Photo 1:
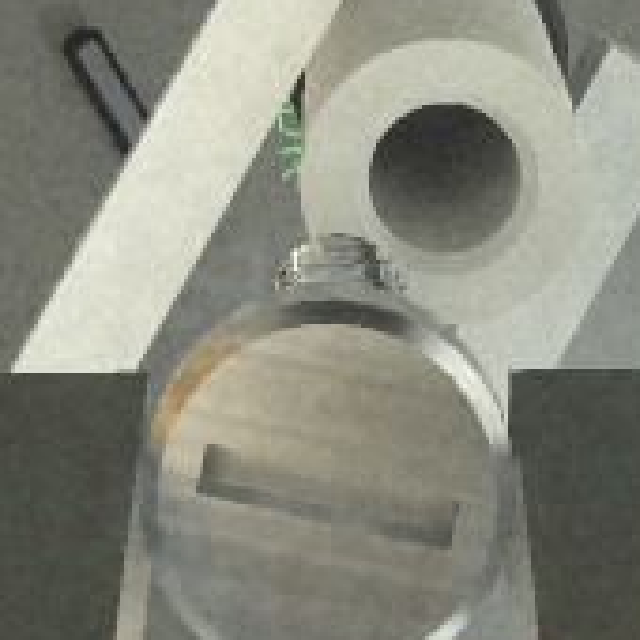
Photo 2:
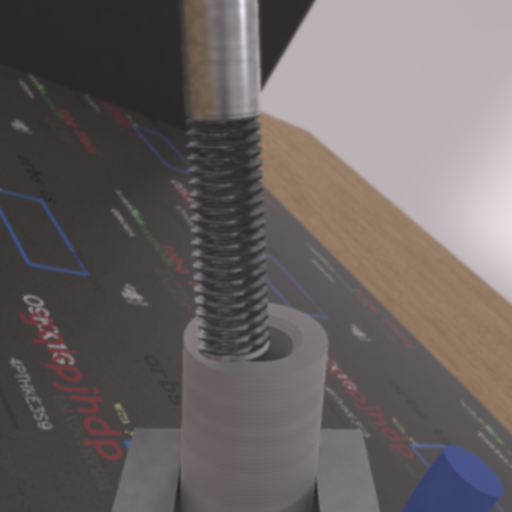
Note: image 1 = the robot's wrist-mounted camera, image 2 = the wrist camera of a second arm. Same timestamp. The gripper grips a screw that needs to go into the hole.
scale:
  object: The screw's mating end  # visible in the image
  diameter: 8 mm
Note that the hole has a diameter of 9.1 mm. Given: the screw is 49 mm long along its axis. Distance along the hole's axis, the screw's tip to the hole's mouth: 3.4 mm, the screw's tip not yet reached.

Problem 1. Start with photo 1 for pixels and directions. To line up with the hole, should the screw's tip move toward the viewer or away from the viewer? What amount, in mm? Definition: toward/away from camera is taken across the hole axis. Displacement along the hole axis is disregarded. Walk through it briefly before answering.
Photo 1: tip at (338, 302), hole at (445, 183)
Photo 2: tip at (233, 347), hole at (256, 336)
Let g be the gap along the axis, d the offset away from photo 1's camera, and s the offset to the right in photo 1
s ≈ -6.7 mm
In photo 1 it looks 5.7 mm out along the axis: 0.27 g + 0.96 d + 0.07 s = 5.7
In photo 2 it looks -1.3 mm out along the axis: 0.86 g - 0.42 d + 0.29 s = -1.3
Solving: g = 3.4 mm, d = 5.5 mm
=> 5.5 mm toward

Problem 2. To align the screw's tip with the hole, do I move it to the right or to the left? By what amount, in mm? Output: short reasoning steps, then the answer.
Tip at (338, 302), hole at (445, 183)
Gap along the axis ≈ 3.4 mm
Pushed straight in, it lands at (338, 283)
Its miss has a component of 113.8 px to the left
Scale that way ≈ 16.93 px/mm
Offset = 113.8 / 16.93 = 6.7 mm
=> 6.7 mm right

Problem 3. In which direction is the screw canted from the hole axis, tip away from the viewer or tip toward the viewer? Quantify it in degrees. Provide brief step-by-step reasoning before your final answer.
Tip at (338, 302)
30 mm back along its center line: (332, 403)
If it were straight, that would be at (338, 505)
The difference has a component of 98.7 px toward the viewer
At about 20.92 px/mm, that's 98.7 / 20.92 = 4.7 mm
Its rear end leans asin(4.7 / 30) = 9° that way, so its tip points away from the viewer
=> 9° away
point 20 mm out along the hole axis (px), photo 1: (461, 288)
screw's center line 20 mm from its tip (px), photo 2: (225, 167)
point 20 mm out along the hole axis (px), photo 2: (265, 179)
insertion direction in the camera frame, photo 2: [-0.06, 0.94, 0.33]
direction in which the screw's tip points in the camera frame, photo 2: [0.03, 0.98, 0.20]
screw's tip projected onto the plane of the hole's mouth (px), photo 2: (232, 374)

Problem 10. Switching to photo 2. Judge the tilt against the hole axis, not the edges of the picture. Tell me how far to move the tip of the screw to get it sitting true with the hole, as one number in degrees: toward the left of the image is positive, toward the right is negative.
5°

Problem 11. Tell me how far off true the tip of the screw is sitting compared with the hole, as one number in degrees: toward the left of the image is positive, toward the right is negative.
-5°
